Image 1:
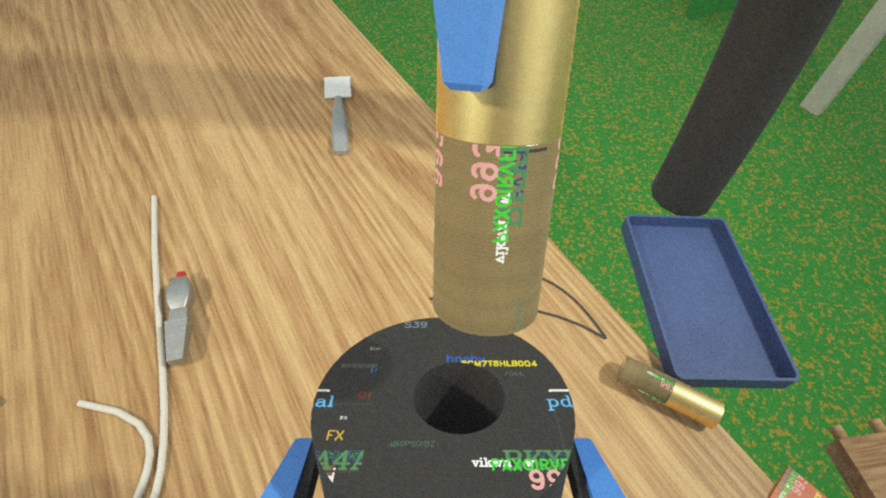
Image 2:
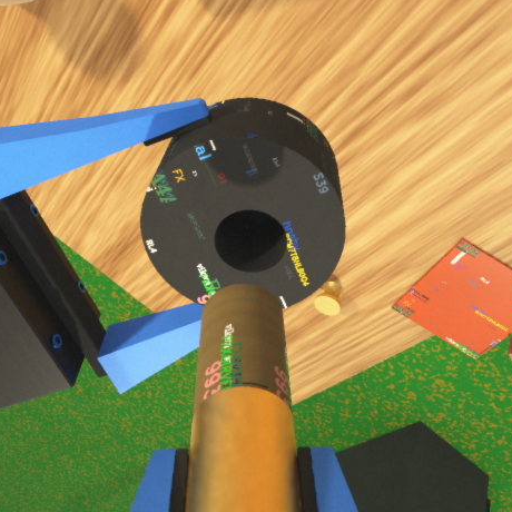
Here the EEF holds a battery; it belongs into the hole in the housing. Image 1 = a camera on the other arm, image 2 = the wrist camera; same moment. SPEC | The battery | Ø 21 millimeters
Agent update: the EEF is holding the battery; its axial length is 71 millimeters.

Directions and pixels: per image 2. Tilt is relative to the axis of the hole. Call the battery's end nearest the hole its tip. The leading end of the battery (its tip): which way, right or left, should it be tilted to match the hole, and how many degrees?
Right, 5°
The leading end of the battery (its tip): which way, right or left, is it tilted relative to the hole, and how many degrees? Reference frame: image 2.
Left, 5°
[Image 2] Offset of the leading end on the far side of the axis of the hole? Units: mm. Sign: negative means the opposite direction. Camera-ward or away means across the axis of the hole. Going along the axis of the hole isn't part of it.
5
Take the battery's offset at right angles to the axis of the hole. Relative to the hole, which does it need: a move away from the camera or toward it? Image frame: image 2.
toward
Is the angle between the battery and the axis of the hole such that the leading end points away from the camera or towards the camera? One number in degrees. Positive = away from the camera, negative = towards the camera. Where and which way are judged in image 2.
1
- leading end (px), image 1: (484, 305)
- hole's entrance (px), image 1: (458, 395)
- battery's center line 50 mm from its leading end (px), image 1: (505, 34)
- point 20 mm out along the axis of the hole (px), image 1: (460, 330)
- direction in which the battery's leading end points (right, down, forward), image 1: [-0.03, 0.89, 0.45]
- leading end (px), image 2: (242, 316)
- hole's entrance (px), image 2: (250, 241)
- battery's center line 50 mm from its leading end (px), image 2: (243, 486)
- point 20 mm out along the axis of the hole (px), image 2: (245, 281)
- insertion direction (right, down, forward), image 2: [0.05, -0.46, 0.89]
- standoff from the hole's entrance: 28 mm
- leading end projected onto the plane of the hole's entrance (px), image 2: (249, 256)
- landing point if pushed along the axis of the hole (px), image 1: (479, 402)
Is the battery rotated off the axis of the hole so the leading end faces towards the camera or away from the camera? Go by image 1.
towards
